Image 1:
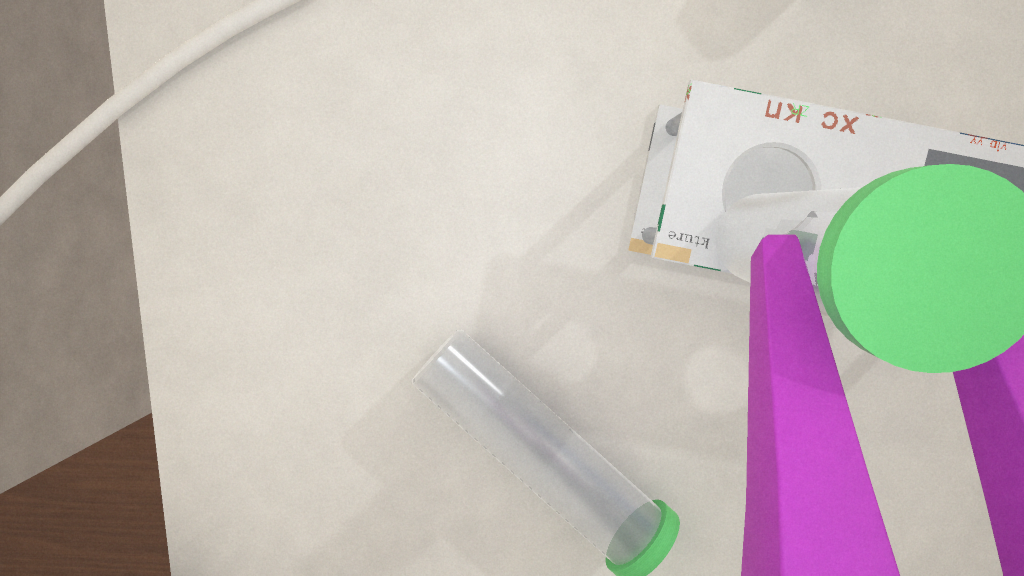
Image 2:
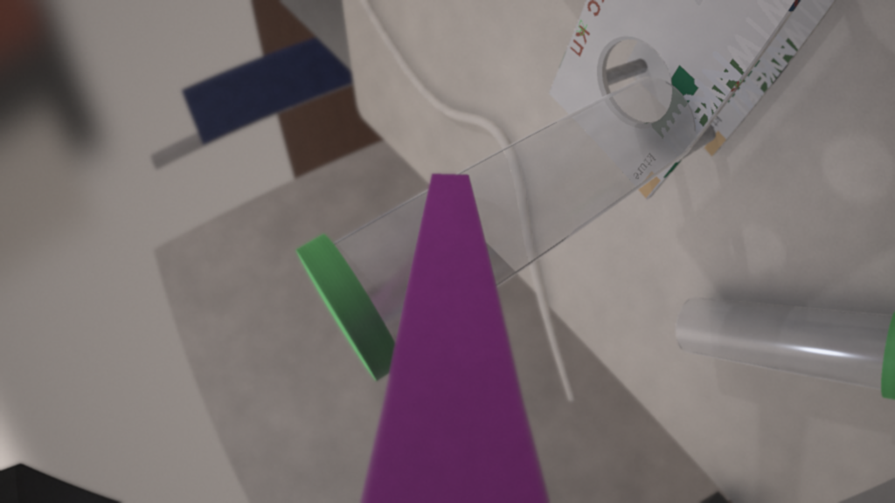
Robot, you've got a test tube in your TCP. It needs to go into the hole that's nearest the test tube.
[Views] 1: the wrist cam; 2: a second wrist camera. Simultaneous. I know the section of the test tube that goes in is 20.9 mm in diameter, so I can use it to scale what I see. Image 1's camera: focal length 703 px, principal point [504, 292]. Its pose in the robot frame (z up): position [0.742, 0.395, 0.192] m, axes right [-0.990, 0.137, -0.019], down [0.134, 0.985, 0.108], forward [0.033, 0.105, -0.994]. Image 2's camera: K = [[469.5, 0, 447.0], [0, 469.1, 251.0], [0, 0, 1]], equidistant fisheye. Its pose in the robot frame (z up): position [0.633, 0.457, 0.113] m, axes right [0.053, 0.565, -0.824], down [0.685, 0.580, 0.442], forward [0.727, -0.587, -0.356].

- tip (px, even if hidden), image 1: [759, 238]
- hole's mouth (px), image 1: [771, 192]
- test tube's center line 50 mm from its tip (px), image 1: [836, 251]
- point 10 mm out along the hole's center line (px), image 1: [787, 190]
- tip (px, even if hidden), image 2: [660, 117]
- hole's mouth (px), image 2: [633, 83]
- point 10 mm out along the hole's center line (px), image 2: [607, 92]
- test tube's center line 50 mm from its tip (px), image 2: [498, 216]
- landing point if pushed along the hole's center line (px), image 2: [663, 116]
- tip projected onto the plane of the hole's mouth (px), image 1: [758, 238]
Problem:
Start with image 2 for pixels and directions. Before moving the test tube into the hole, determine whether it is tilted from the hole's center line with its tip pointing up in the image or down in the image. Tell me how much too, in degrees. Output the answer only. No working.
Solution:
up, 4 deg
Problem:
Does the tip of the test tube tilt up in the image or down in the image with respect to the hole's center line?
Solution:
up
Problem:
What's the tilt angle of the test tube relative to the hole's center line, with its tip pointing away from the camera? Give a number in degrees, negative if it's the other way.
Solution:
-3
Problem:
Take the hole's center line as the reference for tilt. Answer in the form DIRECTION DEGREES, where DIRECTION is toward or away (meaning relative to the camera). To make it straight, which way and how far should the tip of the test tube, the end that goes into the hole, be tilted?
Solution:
away 3
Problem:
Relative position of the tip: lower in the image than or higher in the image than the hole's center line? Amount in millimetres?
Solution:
lower, 10.2 mm
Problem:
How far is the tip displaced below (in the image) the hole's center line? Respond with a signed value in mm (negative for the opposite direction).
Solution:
10.2
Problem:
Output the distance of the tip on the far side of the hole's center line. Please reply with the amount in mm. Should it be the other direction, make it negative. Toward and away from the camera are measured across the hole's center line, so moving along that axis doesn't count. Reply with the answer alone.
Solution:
-4.5
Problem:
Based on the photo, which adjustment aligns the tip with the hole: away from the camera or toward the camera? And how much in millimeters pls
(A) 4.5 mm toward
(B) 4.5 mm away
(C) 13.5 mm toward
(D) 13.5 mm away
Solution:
B
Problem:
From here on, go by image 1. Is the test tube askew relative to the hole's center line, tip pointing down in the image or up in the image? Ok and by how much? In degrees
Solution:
up, 1 deg
